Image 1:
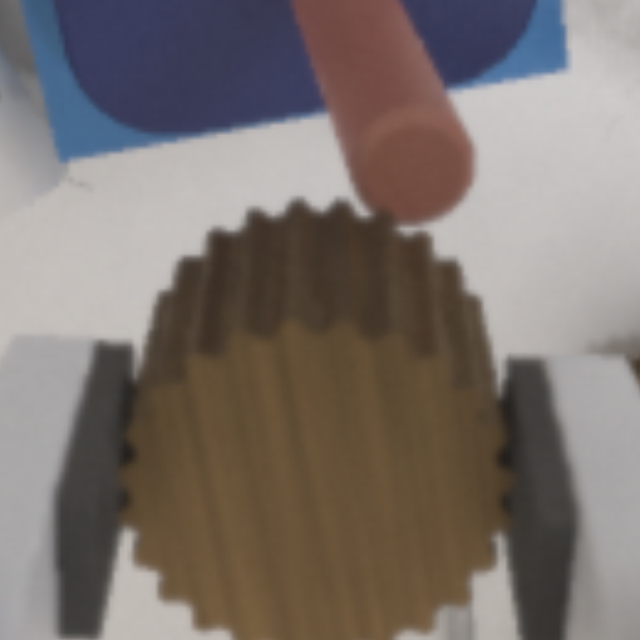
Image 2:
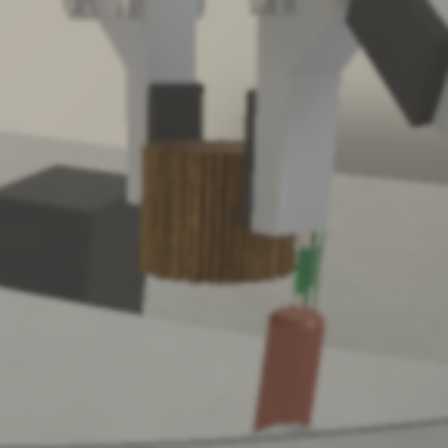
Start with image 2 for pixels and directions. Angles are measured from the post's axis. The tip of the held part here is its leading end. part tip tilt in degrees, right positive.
4
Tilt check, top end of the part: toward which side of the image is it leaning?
Left
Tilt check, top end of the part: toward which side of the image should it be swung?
Right
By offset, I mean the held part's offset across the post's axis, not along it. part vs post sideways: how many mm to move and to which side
13.0 mm, right
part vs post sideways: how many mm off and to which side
13.0 mm, left
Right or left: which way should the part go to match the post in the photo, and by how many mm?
Right, 13.0 mm
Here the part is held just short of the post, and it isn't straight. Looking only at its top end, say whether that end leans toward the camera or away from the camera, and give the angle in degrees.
Away from the camera, 5°
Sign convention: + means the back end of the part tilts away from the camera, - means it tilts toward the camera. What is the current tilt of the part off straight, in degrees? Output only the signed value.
+5
